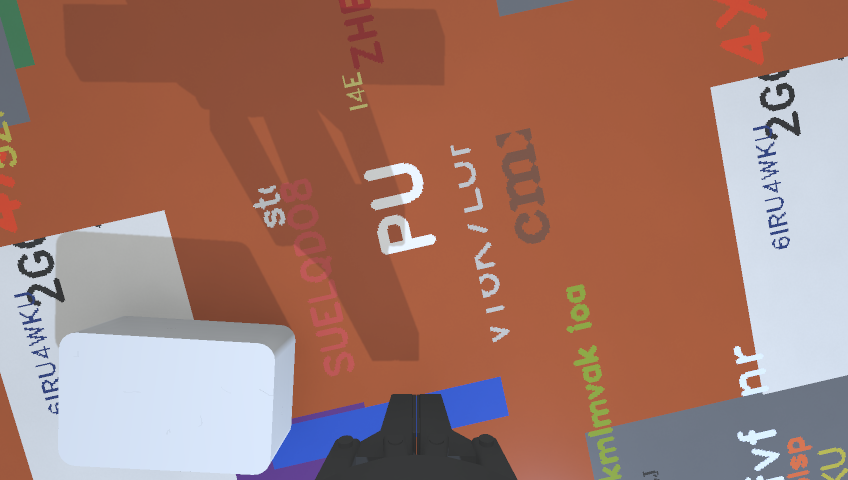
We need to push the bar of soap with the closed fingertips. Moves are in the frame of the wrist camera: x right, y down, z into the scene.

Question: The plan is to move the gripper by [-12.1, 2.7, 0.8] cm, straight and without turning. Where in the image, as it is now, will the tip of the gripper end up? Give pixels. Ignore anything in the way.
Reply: [128, 465]

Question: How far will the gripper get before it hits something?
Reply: About 4.4 cm
